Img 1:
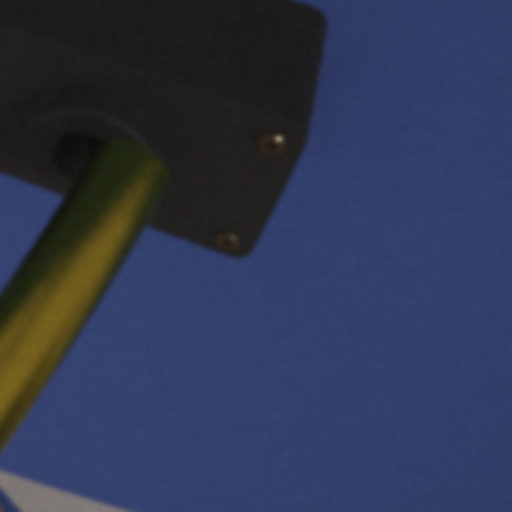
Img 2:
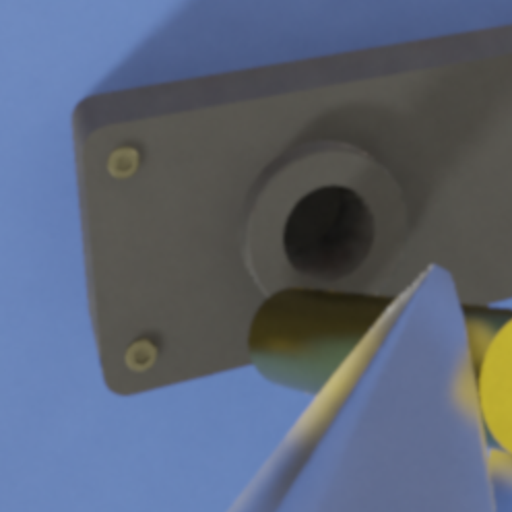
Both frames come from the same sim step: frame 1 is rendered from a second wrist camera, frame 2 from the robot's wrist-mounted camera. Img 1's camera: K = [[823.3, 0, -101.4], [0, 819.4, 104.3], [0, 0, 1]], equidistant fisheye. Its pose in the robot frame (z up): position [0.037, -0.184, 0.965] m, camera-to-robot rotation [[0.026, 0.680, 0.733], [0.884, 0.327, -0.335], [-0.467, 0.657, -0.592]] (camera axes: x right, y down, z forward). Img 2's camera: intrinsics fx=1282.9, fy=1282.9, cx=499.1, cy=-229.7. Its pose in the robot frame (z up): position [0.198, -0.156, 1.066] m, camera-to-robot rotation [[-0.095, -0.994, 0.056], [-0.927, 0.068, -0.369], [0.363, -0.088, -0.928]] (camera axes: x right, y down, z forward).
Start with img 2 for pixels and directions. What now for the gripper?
Tilt the grasped dowel's tail end 7.5° to the left and 12.7° toward the bottom of the picture, pivoting on its tip. Move the grasped dowel 6.7 mm to the right and 11.8 mm toward the top of the picture. Then guide it straight in.
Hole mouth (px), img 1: (89, 163)
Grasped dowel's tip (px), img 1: (134, 165)
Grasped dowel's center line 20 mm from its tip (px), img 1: (68, 270)
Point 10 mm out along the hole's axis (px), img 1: (69, 206)
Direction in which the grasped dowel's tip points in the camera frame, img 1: [0.58, -0.72, 0.37]
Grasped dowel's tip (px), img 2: (292, 336)
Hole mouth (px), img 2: (329, 233)
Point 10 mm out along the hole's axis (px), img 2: (346, 251)
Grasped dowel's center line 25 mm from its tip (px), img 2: (361, 349)
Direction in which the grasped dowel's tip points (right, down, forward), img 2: [-0.47, 0.30, 0.83]
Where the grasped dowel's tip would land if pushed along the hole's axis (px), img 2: (282, 321)
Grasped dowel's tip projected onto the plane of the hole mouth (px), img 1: (146, 136)
